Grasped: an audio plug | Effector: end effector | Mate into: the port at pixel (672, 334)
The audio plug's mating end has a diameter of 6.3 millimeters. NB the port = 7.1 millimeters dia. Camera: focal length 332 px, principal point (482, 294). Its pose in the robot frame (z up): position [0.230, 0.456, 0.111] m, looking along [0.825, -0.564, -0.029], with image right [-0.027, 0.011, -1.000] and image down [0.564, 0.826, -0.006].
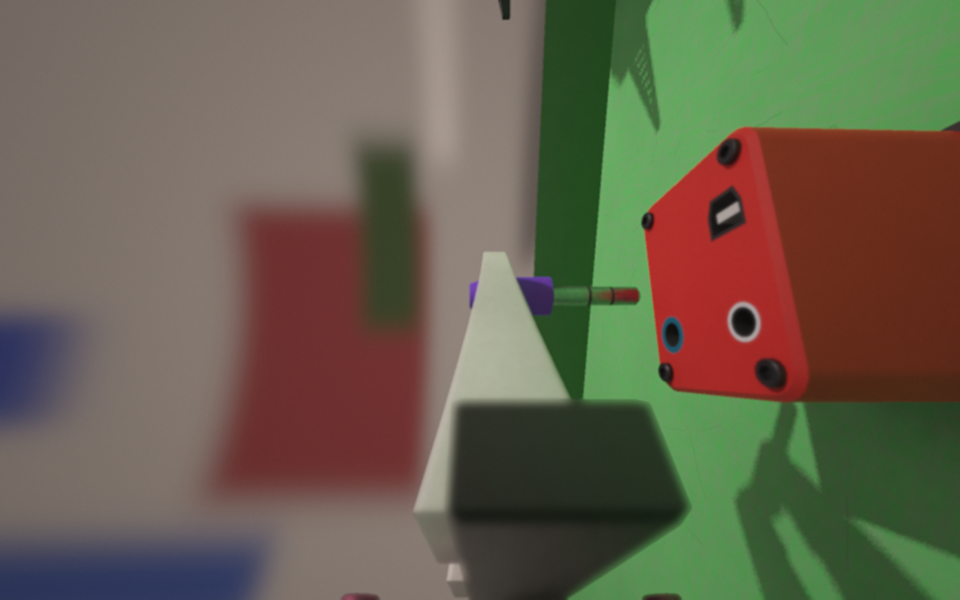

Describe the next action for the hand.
Shift the audio plug 12 mm down in the image and 16 mm closer to the camera. Then guide it straight in.

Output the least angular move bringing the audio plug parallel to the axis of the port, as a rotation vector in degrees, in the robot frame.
[-1, -2, 0]

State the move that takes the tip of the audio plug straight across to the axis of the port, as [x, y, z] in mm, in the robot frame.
[-7.7, 18.7, 0.0]

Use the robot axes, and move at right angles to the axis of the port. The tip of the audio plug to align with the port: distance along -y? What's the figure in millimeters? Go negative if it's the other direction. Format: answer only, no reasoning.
-19

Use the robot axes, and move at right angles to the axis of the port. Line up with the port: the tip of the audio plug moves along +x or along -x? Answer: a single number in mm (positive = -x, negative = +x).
8

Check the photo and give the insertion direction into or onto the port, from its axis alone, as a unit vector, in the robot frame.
[0.00, 0.00, -1.00]
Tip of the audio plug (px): (637, 296)
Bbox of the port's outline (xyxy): [665, 322, 679, 347]
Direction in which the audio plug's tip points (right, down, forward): [1.00, 0.00, 0.00]
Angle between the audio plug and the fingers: 90°
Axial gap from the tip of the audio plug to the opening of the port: 2 mm
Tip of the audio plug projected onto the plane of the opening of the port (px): (642, 296)
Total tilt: 2°
